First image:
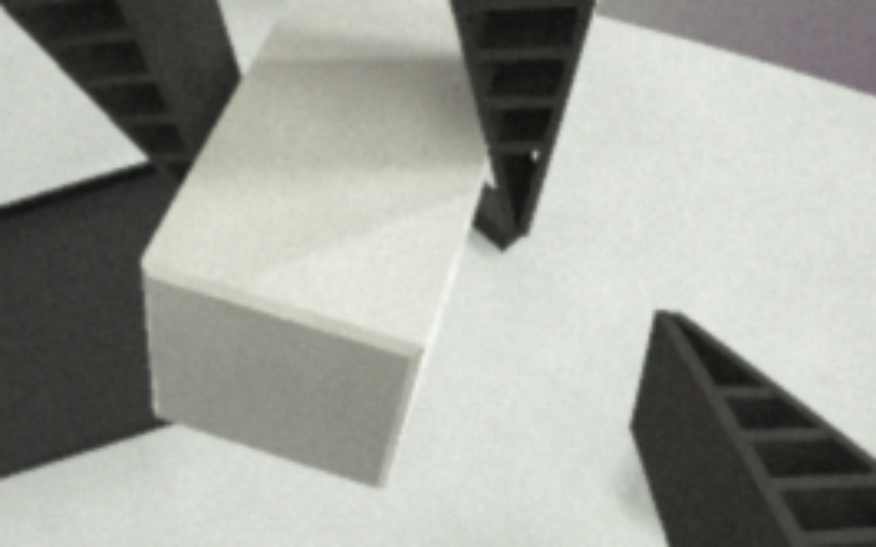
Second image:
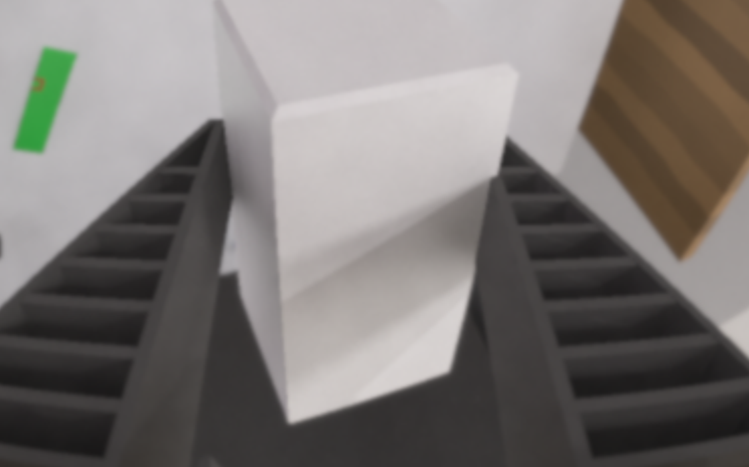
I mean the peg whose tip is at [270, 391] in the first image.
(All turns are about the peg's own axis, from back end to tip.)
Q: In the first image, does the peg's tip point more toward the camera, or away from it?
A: Toward

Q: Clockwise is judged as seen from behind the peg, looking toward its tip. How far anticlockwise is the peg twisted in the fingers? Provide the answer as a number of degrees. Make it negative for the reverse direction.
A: 22

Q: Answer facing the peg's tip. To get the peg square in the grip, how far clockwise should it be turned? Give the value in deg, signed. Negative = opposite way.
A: -22
